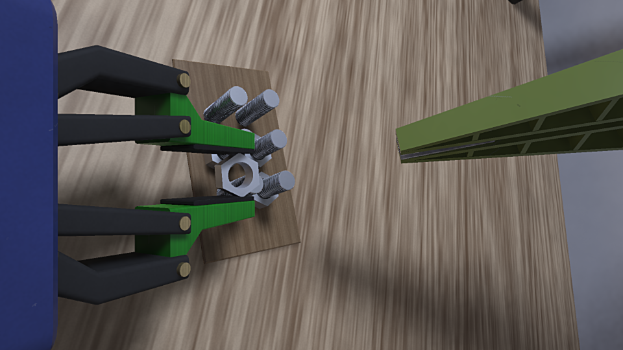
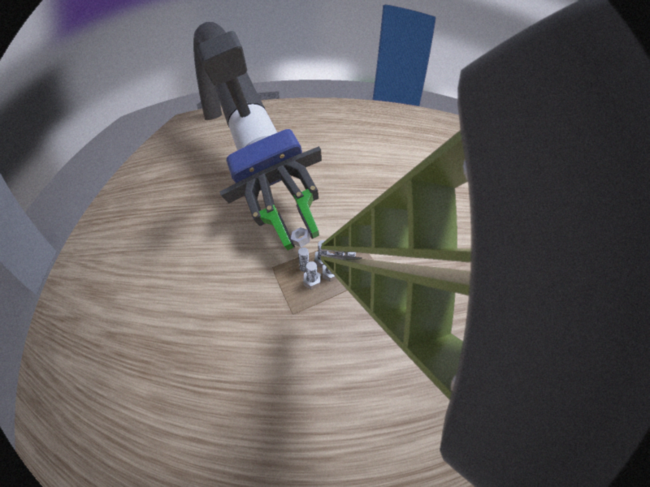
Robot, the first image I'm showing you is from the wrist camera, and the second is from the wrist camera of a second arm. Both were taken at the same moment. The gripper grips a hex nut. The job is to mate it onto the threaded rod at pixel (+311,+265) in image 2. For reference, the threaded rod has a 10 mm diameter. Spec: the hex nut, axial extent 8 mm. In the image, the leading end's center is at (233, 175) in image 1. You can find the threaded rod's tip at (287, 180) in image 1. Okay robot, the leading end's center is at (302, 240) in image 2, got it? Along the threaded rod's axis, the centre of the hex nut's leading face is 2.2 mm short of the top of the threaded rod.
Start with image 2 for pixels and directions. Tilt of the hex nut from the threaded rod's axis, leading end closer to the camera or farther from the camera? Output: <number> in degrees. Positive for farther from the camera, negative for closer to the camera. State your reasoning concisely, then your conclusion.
Leading end at (302, 240)
10 mm back along its center line: (298, 233)
If it were straight, that would be at (301, 233)
The difference has a component of 0.4 px farther from the camera
At about 0.8 px/mm, that's 0.4 / 0.8 = 0.5 mm
Its rear end leans asin(0.5 / 10) = 3° that way, so its leading end points closer to the camera
Answer: -3
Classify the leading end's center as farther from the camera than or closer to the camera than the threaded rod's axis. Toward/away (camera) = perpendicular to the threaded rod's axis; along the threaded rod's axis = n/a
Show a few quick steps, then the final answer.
Image 2: leading end at (302, 240), threaded rod at (311, 265)
Image 1: leading end at (233, 175), threaded rod at (287, 180)
Let g be the gap along the axis, d the offset away from image 2's camera, and s the offset to the right in image 2
s ≈ -7.4 mm
In image 2 it looks 24.9 mm out along the axis: 0.56 g + 0.83 d + 0.03 s = 24.9
In image 1 it looks -20.7 mm out along the axis: 0.61 g - 0.65 d + 0.45 s = -20.7
Solving: g = 2.2 mm, d = 28.8 mm
Answer: farther
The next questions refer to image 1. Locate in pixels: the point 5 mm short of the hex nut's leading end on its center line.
(237, 175)
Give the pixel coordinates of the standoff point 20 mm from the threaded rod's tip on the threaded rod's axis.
(313, 170)
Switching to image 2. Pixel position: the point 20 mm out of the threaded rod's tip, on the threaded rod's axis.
(311, 252)
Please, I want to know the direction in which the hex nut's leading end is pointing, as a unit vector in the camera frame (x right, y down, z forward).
[0.23, 0.64, 0.74]
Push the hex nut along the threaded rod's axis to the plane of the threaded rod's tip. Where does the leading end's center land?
(302, 241)
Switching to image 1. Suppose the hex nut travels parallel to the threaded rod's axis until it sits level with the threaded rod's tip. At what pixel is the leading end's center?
(230, 176)
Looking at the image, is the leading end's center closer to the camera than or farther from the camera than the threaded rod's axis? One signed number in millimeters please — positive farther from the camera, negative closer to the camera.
-27.3
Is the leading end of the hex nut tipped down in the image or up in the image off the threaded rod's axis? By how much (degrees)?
up, 10°
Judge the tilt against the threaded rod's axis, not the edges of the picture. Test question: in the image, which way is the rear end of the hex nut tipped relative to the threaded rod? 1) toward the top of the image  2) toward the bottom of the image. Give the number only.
2
